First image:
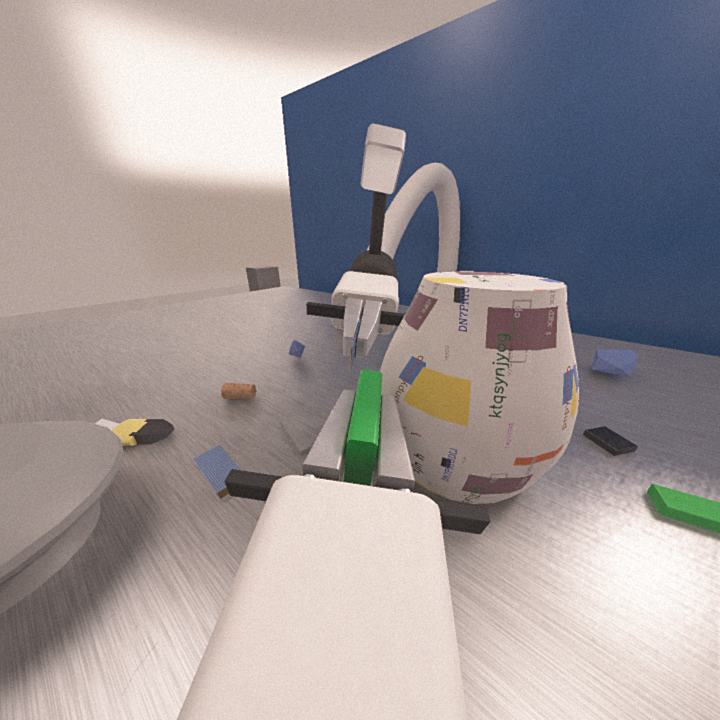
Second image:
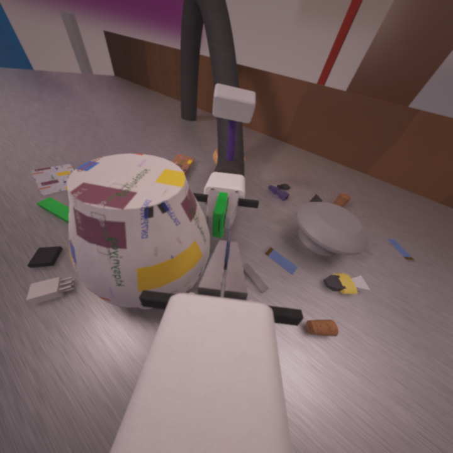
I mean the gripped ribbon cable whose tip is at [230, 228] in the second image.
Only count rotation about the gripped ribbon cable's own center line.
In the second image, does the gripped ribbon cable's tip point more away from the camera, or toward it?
away
